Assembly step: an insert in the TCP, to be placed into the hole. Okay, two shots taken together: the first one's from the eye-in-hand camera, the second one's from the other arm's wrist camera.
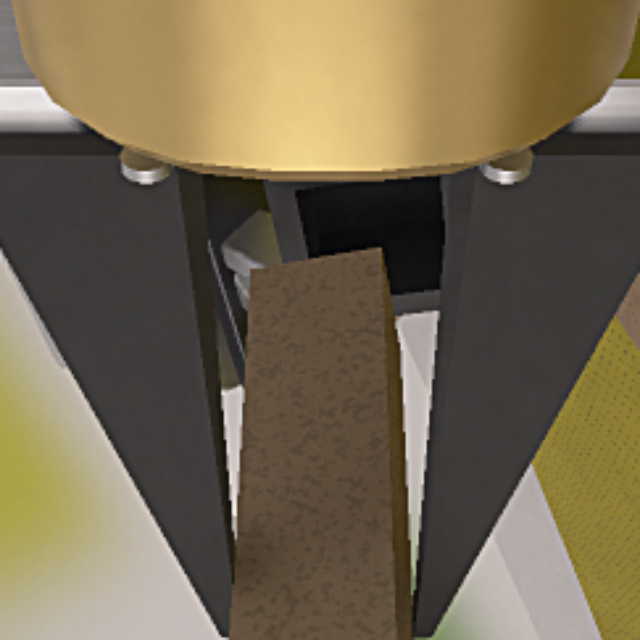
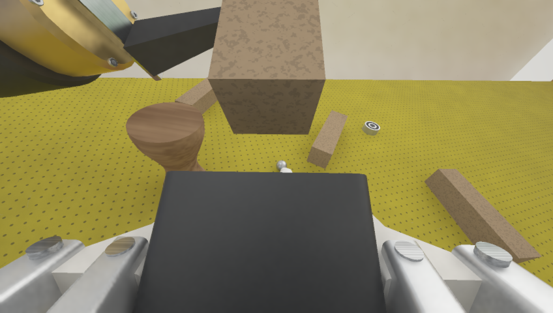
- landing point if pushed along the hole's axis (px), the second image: (265, 184)
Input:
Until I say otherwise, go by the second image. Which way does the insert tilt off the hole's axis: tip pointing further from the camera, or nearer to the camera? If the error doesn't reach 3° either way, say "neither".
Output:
neither
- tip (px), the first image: (328, 310)
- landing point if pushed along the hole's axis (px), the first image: (328, 246)
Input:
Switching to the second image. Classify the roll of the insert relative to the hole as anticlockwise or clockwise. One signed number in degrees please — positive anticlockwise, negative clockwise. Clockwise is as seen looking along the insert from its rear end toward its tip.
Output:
+2
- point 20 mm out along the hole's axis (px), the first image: (377, 301)
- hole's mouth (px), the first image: (375, 241)
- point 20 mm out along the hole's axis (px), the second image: (272, 134)
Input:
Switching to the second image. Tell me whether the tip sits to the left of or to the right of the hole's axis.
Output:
left
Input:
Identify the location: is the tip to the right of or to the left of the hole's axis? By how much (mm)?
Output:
left, 1 mm
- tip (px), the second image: (269, 112)
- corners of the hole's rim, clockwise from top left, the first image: (294, 190), (439, 169), (450, 288), (318, 305)
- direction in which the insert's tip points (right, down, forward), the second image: [-0.02, 0.93, -0.36]
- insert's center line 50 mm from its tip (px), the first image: (328, 485)
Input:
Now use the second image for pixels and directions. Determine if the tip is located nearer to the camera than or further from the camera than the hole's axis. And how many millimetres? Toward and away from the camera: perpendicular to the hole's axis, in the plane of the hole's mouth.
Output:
nearer, 11 mm
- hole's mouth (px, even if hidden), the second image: (270, 191)
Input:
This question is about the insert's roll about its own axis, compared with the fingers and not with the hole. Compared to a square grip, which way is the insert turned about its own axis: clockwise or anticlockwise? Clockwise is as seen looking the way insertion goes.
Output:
anticlockwise
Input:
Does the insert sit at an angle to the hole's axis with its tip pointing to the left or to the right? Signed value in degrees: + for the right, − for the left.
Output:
+1
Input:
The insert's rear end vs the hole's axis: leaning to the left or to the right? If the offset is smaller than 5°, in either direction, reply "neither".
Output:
neither
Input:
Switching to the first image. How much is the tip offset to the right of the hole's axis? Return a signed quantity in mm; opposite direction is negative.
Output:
-11
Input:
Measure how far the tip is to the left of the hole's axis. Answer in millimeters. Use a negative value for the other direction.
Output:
+11
